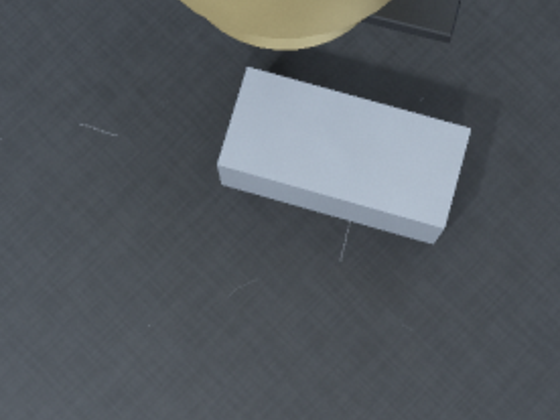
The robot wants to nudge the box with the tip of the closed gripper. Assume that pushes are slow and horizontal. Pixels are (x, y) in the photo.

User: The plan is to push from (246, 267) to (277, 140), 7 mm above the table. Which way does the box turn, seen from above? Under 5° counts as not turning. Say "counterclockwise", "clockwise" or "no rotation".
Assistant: clockwise
